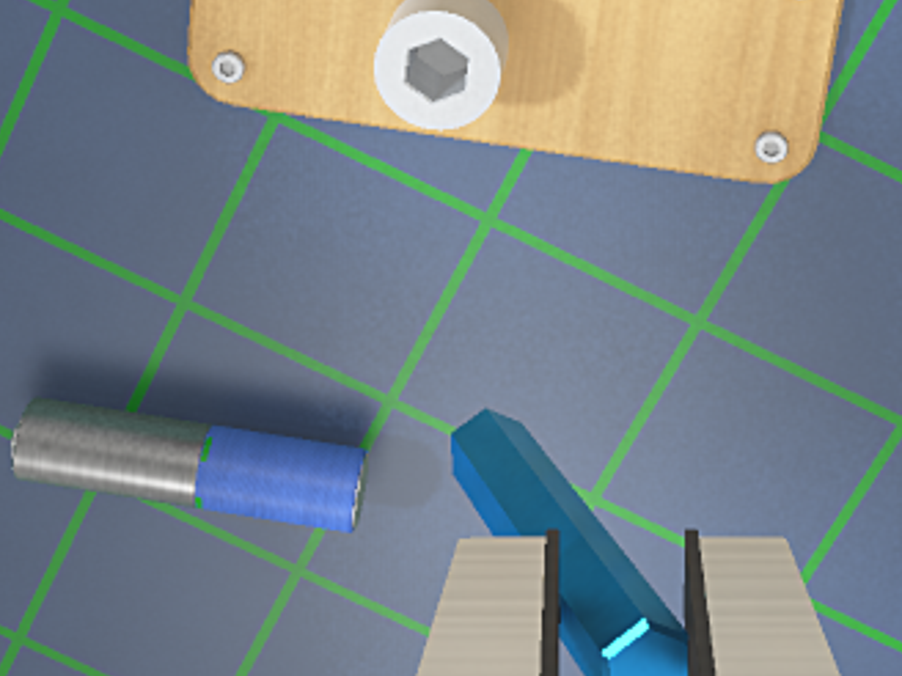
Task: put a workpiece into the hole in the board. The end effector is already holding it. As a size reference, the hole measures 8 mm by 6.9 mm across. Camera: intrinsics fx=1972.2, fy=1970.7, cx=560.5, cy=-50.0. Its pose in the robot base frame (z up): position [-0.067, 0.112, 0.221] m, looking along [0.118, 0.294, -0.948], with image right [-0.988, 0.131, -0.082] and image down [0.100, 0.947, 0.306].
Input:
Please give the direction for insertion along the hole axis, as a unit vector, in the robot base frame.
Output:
[0.00, 0.00, -1.00]

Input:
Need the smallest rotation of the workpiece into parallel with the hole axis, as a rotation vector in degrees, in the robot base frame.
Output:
[-7, 23, 0]

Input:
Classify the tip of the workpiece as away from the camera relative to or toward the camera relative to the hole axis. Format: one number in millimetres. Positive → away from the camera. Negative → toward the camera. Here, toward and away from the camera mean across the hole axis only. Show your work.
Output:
Tip at (485, 446), hole at (436, 71)
Gap along the axis ≈ 65.4 mm
Pushed straight in, it lands at (552, 138)
Its miss has a component of 31.1 px away from the camera
Scale that way ≈ 8.0 px/mm
Offset = 31.1 / 8.0 = 3.9 mm
Final answer: 3.9

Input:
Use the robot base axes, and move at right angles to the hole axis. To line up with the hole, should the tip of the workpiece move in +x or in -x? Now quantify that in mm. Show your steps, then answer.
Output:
Move right ≈ -15.0 mm, along [-0.92, 0.40, 0.00]
Move away from the camera ≈ -3.9 mm, along [0.40, 0.92, 0.00]
x: -15.0 × -0.92 + -3.9 × 0.4 = 12.2 mm
Final answer: +x, 12.2 mm

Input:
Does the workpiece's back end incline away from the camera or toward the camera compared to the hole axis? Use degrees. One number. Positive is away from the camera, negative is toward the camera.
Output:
-16

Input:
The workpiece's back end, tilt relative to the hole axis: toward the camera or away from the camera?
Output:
toward

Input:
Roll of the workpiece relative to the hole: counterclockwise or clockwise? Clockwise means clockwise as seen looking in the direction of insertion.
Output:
counterclockwise

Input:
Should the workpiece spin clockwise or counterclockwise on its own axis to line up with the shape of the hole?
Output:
clockwise

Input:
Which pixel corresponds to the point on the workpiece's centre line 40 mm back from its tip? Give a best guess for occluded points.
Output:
(647, 670)

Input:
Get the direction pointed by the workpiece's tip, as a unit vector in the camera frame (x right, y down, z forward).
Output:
[-0.30, -0.13, 0.95]

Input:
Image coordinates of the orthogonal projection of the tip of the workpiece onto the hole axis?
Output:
(325, 356)
